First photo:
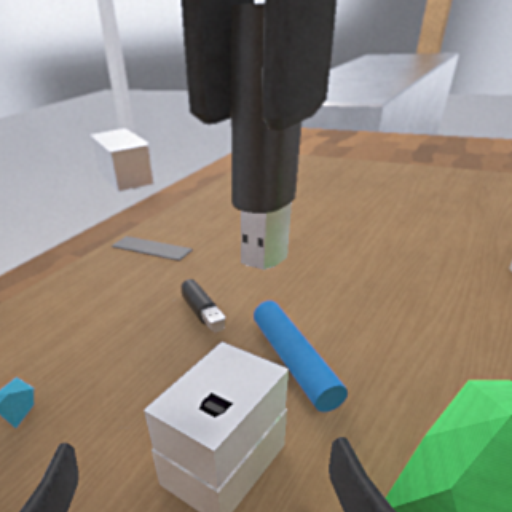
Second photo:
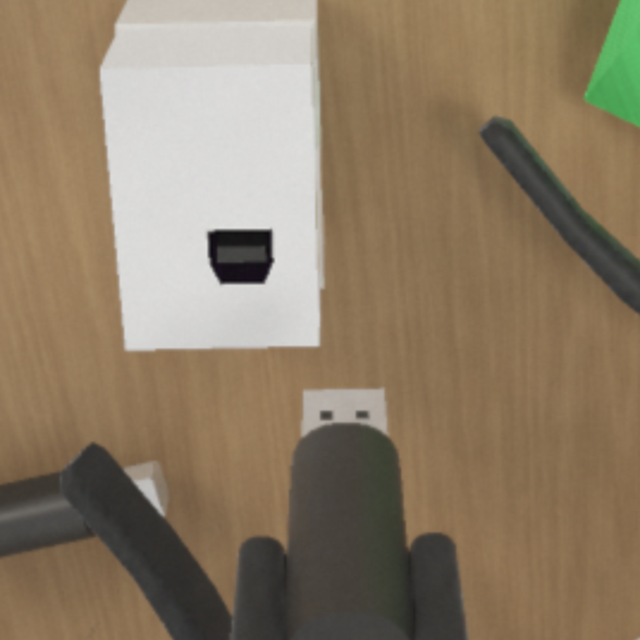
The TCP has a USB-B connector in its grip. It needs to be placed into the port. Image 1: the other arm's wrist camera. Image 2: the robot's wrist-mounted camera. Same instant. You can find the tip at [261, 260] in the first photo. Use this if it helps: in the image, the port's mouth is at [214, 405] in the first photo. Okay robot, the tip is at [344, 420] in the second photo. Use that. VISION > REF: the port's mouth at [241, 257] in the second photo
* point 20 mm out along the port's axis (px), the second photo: [232, 325]
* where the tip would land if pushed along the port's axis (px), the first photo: [258, 417]

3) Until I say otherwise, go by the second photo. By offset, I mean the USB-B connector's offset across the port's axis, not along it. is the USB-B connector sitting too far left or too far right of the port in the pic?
too far right

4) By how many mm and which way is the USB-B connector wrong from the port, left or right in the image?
12.8 mm right

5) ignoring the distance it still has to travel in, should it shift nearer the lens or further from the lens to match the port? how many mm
further from the lens, 4.5 mm

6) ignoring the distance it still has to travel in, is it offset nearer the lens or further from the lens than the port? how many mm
nearer the lens, 4.5 mm

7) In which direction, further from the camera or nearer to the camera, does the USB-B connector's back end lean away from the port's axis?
nearer
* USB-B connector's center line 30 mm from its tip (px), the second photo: [348, 595]
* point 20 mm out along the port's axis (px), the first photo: [210, 353]
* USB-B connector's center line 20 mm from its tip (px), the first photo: [265, 157]
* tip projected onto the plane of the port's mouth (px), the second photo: [340, 231]
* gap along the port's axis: 48.5 mm
